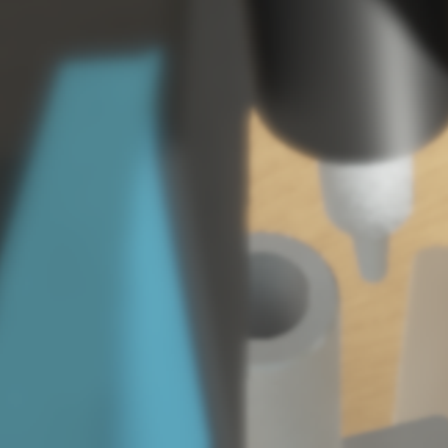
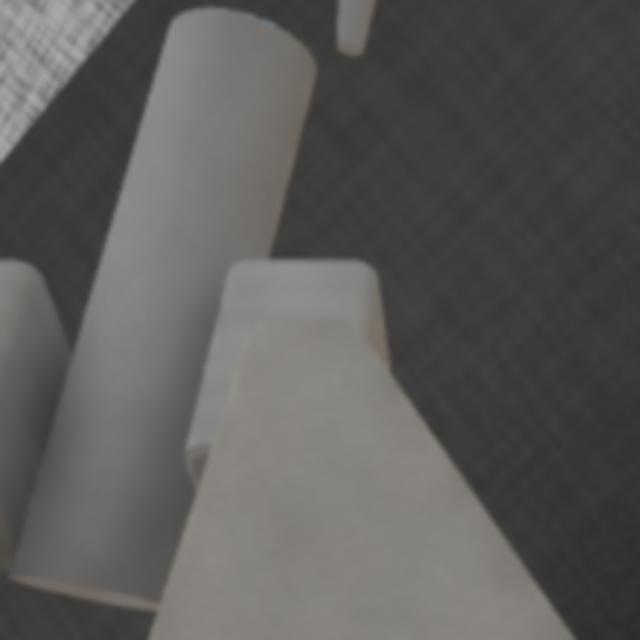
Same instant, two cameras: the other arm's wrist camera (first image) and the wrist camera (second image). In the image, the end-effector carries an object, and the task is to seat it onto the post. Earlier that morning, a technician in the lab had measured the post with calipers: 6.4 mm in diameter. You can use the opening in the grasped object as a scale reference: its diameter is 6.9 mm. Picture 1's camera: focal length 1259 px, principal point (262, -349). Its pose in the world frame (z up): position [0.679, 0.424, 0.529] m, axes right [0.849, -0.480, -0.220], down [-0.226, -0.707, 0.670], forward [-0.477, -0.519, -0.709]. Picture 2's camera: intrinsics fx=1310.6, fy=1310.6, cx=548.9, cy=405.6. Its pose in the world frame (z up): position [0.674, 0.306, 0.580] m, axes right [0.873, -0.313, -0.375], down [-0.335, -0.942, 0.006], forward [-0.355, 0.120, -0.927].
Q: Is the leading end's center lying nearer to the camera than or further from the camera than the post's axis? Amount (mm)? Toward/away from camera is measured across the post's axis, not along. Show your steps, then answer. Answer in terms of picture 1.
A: Picture 1: leading end at (259, 294), post at (373, 269)
Picture 2: leading end at (244, 48), post at (349, 48)
Let g be the gap along the axis, d the offset away from picture 1's camera, and s the offset to the right in picture 1
s ≈ -7.8 mm
In picture 1 it looks 1.1 mm out along the axis: 0.58 g - 0.82 d - 0.06 s = 1.1
In picture 2 it looks 1.4 mm out along the axis: 0.9 g + 0.41 d - 0.11 s = 1.4
Solving: g = 0.7 mm, d = -0.3 mm
So: Nearer, 0.3 mm
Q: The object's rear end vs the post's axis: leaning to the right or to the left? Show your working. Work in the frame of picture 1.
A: Leading end at (259, 294)
10 mm back along its center line: (263, 396)
If it were straight, that would be at (273, 383)
The difference has a component of 10.3 px to the left
At about 14.22 px/mm, that's 10.3 / 14.22 = 0.7 mm
Its rear end leans asin(0.7 / 10) = 4° that way, so its leading end points to the right
So: Left
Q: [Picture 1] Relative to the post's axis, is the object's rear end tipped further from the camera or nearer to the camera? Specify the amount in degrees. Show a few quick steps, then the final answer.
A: Leading end at (259, 294)
10 mm back along its center line: (263, 396)
If it were straight, that would be at (273, 383)
The difference has a component of 11.7 px nearer to the camera
At about 14.06 px/mm, that's 11.7 / 14.06 = 0.8 mm
Its rear end leans asin(0.8 / 10) = 5° that way, so its leading end points further from the camera
So: Nearer, 5°
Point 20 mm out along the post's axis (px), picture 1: (387, 442)
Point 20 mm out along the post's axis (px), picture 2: (313, 308)
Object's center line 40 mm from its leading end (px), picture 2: (98, 580)
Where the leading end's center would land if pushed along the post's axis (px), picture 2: (246, 39)
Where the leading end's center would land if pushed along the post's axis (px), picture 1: (258, 287)
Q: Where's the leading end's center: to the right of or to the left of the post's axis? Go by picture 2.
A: Left
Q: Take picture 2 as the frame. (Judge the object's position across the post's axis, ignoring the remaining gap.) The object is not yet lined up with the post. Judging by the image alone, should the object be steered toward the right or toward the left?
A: Toward the right
